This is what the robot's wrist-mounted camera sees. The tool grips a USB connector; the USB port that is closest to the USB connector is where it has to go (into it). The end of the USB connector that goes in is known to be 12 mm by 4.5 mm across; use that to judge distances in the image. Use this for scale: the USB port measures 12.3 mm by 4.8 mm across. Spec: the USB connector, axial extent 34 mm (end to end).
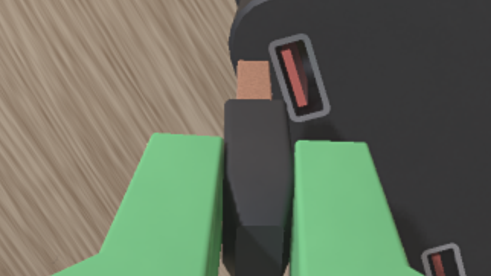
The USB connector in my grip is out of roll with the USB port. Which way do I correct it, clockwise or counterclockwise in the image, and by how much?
Counterclockwise, by 19.5°.

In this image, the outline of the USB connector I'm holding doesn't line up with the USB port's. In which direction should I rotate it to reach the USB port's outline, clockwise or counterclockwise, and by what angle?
Counterclockwise, 19.5°.

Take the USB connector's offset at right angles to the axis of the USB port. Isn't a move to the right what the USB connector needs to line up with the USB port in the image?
Yes

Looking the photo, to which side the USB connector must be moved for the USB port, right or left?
Right

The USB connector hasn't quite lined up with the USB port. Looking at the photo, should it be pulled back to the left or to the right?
It should be pulled back to the right.

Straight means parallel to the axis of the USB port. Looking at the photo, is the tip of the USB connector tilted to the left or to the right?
To the left.

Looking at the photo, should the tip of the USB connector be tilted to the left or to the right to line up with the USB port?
To the right.

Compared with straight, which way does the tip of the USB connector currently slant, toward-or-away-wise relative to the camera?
Toward the camera
